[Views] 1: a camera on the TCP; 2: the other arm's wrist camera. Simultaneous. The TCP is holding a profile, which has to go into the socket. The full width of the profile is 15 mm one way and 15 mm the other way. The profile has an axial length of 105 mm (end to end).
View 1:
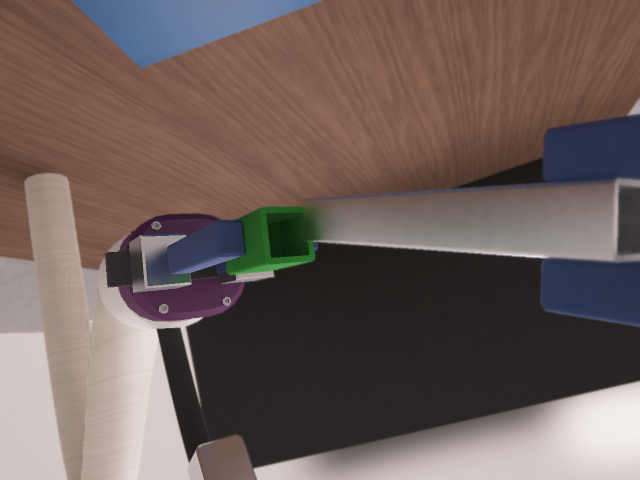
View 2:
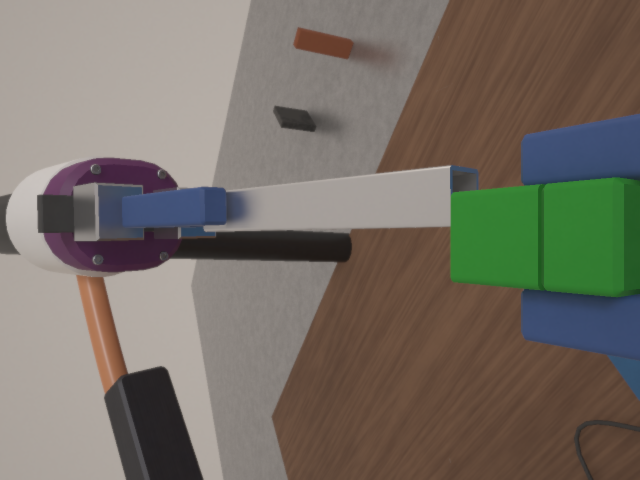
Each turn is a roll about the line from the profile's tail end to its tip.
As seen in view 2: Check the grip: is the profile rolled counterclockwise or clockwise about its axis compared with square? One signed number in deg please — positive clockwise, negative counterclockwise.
0.0
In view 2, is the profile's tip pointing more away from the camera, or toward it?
Toward
